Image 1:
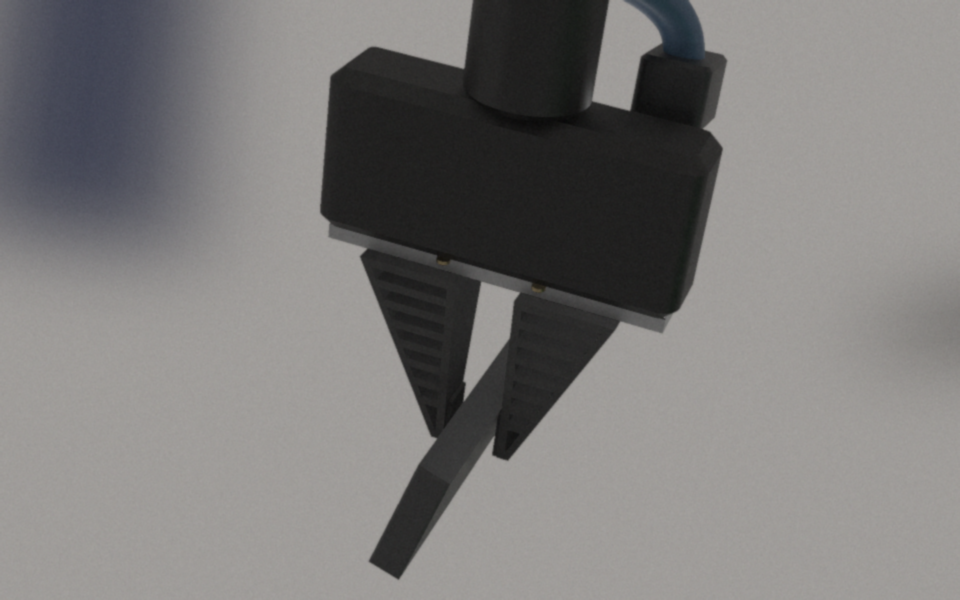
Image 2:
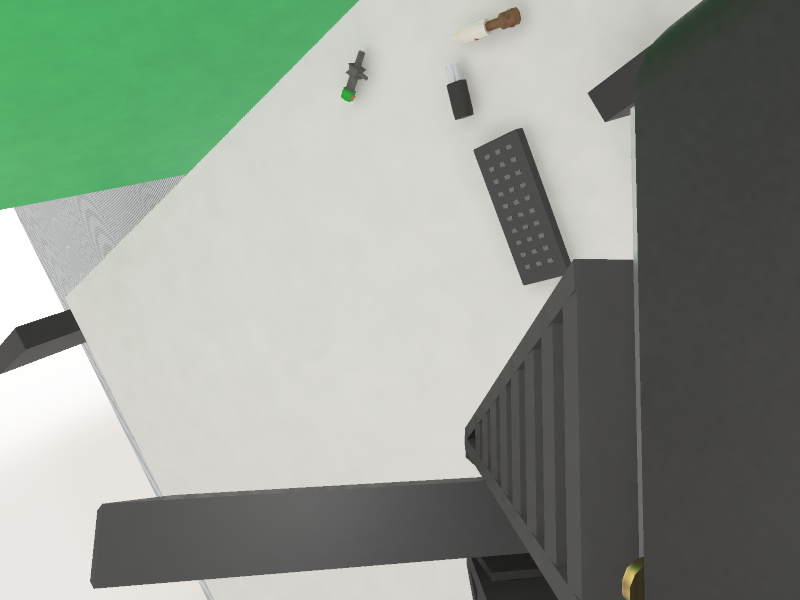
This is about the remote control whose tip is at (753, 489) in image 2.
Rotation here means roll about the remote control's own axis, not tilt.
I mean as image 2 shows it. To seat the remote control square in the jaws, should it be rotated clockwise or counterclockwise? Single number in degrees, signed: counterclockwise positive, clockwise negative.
-16

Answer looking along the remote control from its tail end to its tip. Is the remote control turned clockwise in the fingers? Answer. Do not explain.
No

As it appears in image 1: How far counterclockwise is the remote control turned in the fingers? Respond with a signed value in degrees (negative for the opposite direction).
-16

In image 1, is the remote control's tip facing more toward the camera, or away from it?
Toward

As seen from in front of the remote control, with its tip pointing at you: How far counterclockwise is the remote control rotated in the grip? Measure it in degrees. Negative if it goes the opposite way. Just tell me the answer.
-16
